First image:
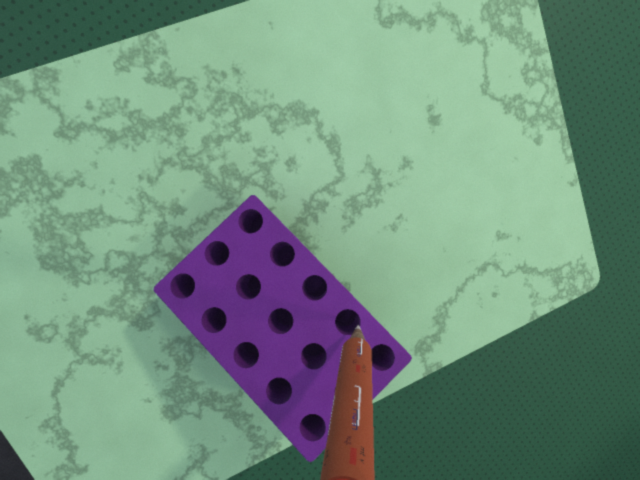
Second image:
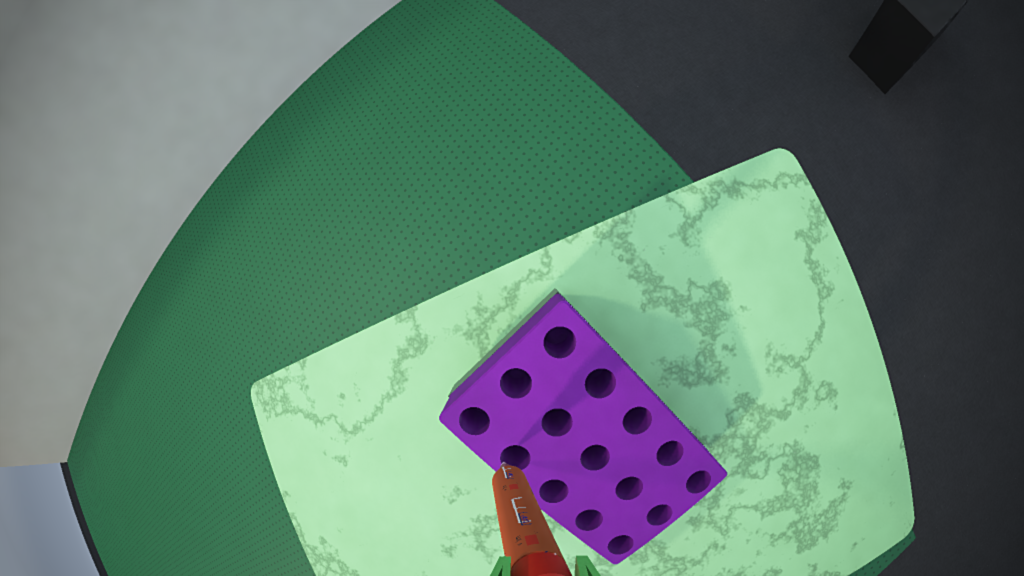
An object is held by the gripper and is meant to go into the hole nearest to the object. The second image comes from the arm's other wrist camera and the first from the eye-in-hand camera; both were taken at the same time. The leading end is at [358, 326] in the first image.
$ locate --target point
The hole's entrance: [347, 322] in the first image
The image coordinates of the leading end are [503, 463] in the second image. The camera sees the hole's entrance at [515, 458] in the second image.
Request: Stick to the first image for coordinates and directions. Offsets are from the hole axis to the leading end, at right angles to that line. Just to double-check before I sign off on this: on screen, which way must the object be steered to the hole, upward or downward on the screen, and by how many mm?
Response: Upward, 1.6 mm

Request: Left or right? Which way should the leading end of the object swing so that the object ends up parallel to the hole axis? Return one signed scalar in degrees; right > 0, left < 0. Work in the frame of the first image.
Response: -7.4

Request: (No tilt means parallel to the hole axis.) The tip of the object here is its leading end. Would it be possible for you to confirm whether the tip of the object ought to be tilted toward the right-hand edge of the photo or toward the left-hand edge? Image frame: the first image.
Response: It ought to be tilted toward the left-hand edge.

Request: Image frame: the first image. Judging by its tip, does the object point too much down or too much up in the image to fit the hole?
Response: up

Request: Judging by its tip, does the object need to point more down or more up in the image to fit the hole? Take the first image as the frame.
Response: down
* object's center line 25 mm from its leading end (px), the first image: [357, 342]
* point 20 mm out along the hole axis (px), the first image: [349, 326]
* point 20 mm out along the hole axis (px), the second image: [514, 474]
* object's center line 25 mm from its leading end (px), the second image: [507, 475]
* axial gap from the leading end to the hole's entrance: 9.8 mm
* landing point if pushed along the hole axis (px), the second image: [504, 456]
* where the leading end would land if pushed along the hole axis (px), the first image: [357, 324]
